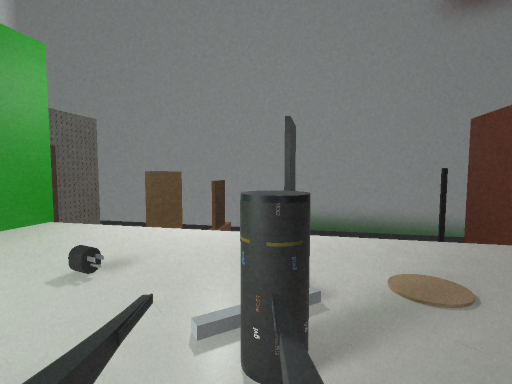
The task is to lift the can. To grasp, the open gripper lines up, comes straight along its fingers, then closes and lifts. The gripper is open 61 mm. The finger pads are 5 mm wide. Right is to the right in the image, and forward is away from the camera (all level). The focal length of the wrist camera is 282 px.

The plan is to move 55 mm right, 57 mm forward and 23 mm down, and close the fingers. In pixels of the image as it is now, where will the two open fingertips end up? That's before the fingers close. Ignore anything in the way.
(258, 293) and (342, 294)

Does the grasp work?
No
